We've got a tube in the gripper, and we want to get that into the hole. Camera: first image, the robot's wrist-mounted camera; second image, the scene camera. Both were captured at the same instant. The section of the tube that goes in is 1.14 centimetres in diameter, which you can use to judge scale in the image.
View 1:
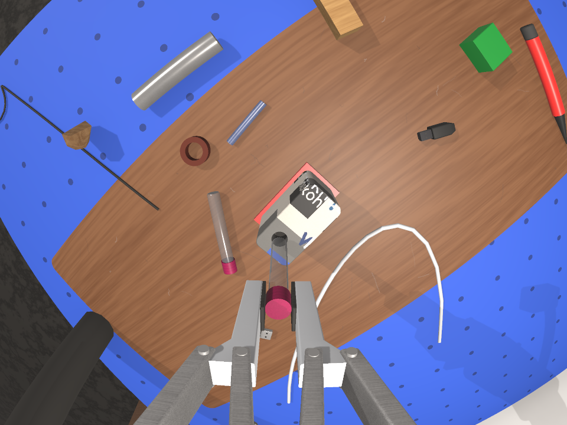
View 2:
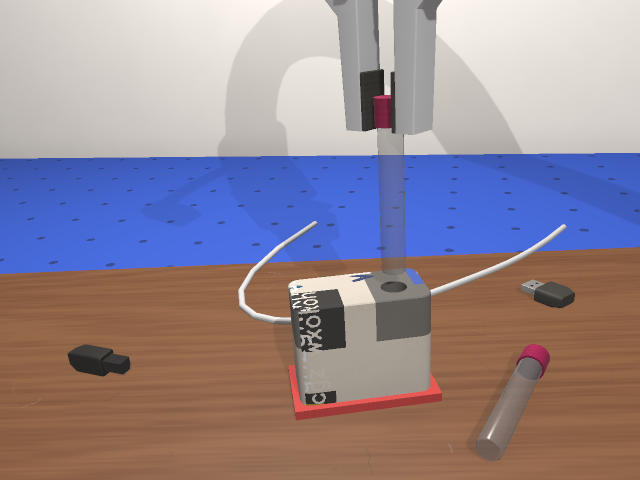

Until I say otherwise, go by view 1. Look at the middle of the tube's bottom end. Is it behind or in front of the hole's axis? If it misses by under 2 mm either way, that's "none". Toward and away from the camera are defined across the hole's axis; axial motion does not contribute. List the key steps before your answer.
View 1: tip at (279, 243), hole at (279, 239)
View 2: tip at (393, 270), hole at (393, 286)
Let g be the gap along the axis, d the offset away from view 1's camera, and s the offset to the right in view 1
s ≈ 0.0 mm
In view 1 it looks 3.4 mm out along the axis: 0.4 g + 0.92 d = 3.4
In view 2 it looks 7.4 mm out along the axis: 0.9 g + 0.34 d + 0.26 s = 7.4
Solving: g = 8.2 mm, d = 0.1 mm
Answer: none

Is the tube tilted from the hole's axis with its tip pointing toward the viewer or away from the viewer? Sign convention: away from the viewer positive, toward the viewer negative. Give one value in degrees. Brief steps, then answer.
Tip at (279, 243)
50 mm back along its center line: (278, 279)
If it were straight, that would be at (277, 278)
The difference has a component of 1.0 px away from the viewer
At about 1.44 px/mm, that's 1.0 / 1.44 = 0.7 mm
Its tail end leans asin(0.7 / 50) = 1° that way, so its tip points toward the viewer
Answer: -1

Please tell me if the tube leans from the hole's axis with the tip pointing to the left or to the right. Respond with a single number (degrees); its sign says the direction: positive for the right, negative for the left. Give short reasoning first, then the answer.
Tip at (279, 243)
50 mm back along its center line: (278, 279)
If it were straight, that would be at (277, 278)
The difference has a component of 1.5 px to the right
At about 1.68 px/mm, that's 1.5 / 1.68 = 0.9 mm
Its tail end leans asin(0.9 / 50) = 1° that way, so its tip points to the left
Answer: -1
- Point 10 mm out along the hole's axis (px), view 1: (279, 244)
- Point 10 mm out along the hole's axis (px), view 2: (393, 267)
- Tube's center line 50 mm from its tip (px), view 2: (391, 166)
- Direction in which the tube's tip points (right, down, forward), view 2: [0.07, 0.94, 0.33]
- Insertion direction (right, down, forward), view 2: [0.06, 0.93, 0.35]
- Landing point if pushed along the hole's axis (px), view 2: (394, 286)
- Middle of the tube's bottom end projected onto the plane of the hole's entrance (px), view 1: (279, 239)
